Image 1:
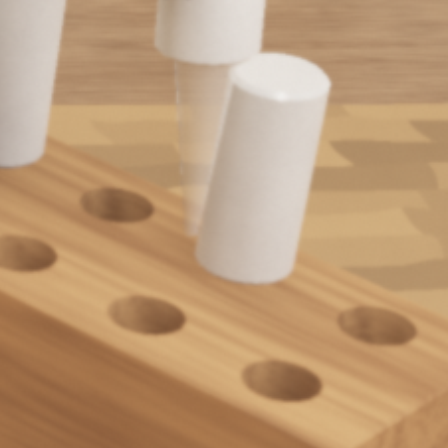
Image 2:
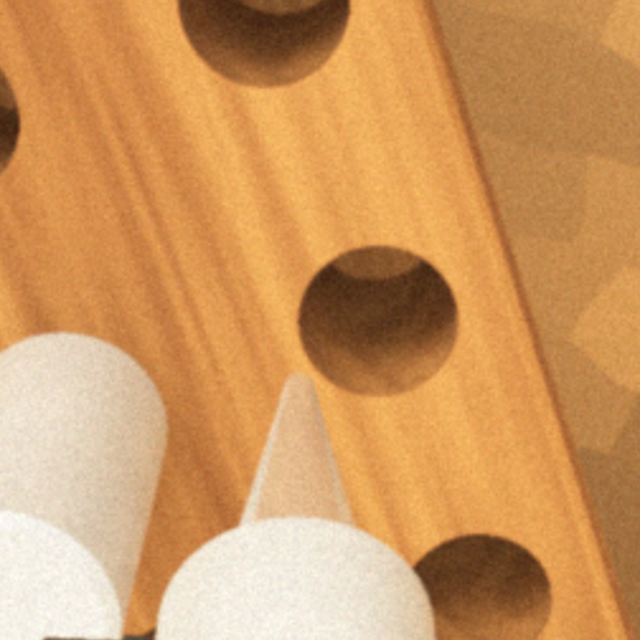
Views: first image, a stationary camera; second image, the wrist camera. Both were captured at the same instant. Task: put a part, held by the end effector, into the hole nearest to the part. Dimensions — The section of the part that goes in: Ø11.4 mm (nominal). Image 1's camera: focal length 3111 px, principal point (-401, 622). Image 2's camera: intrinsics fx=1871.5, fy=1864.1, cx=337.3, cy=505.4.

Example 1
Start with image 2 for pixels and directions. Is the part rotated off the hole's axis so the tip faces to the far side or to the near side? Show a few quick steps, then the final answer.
If it were straight, the part would be seen about 21° from end-on
It's seen about 28° from end-on
Its back end leans 28 - 21 = 7° to the far side, so its tip points to the near side
Final answer: Near side
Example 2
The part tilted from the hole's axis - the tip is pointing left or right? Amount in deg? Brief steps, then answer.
Tip at (299, 385)
30 mm back along its center line: (296, 585)
If it were straight, that would be at (287, 545)
The difference has a component of 9.6 px right
At about 14.57 px/mm, that's 9.6 / 14.57 = 0.7 mm
Its back end leans asin(0.7 / 30) = 1° that way, so its tip points left
Final answer: Left, 1 degree
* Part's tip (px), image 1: (190, 233)
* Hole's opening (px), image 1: (146, 315)
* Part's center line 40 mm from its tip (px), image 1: (209, 22)
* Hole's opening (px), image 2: (378, 322)
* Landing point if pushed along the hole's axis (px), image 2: (304, 321)
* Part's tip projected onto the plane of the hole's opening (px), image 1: (176, 309)
